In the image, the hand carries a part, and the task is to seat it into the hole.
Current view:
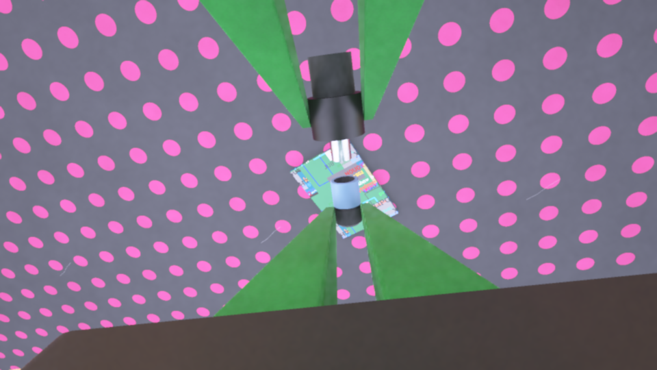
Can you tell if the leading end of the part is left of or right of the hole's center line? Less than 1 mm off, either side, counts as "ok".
ok
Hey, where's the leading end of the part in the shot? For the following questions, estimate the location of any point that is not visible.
x=341, y=159
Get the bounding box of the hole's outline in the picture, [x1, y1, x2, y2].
[334, 176, 354, 182]
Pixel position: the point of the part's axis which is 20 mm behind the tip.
x=336, y=119
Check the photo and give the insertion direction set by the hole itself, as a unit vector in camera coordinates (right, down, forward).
[0.13, 0.94, 0.31]
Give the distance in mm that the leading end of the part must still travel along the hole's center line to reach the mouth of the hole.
10.6 mm
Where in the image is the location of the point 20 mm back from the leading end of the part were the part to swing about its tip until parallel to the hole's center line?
x=337, y=119
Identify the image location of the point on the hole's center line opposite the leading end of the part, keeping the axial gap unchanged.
x=341, y=159
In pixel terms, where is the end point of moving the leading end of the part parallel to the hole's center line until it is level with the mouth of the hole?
x=344, y=179
